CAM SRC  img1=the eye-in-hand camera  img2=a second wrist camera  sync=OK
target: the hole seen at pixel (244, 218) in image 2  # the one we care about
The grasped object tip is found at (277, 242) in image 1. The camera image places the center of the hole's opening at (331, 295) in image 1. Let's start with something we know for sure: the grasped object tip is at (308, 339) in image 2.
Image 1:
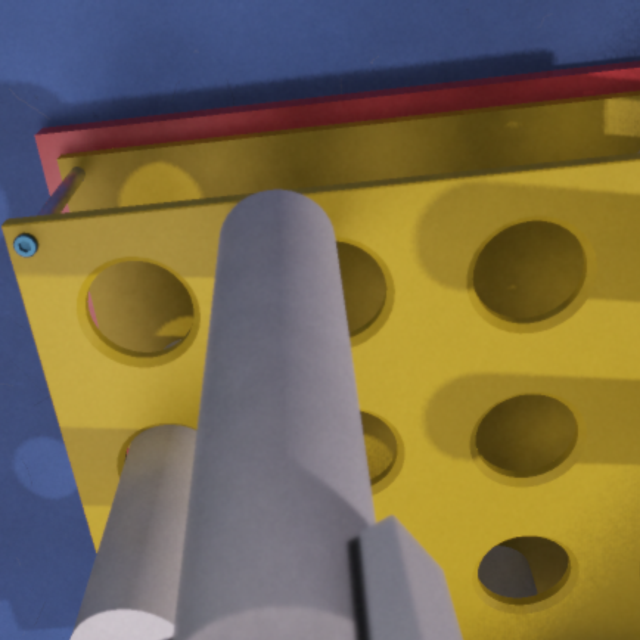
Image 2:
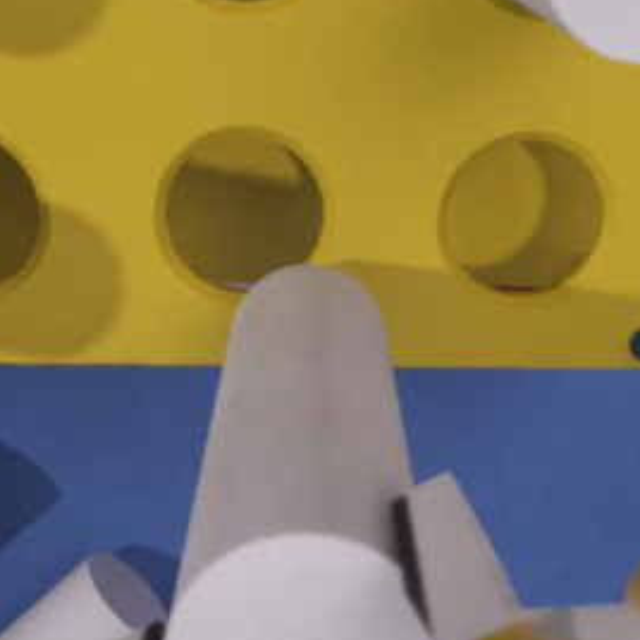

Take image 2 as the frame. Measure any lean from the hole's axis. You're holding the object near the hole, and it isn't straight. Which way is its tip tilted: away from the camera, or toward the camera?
away
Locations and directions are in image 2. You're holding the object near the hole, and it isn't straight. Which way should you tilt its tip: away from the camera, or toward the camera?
toward
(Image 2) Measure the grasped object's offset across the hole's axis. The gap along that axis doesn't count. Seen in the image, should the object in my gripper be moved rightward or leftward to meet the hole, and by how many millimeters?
Leftward, 11.0 mm
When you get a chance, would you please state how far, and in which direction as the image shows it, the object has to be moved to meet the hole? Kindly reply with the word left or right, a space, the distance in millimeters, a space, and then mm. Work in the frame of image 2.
left 11.0 mm
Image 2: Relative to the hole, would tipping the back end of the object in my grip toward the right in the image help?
Yes
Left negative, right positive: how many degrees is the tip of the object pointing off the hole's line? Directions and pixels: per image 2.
2°
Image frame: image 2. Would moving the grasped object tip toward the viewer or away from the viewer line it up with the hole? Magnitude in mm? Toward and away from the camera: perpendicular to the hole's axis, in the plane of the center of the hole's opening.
20.6 mm toward
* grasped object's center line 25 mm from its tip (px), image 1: (277, 291)
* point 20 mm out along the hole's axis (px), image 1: (333, 331)
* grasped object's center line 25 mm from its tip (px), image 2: (307, 378)
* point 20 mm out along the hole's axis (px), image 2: (243, 246)
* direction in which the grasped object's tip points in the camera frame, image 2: [-0.01, -0.38, 0.93]
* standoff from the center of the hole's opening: 9.0 mm
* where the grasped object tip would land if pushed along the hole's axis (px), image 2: (306, 324)
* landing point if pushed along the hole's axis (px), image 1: (278, 229)
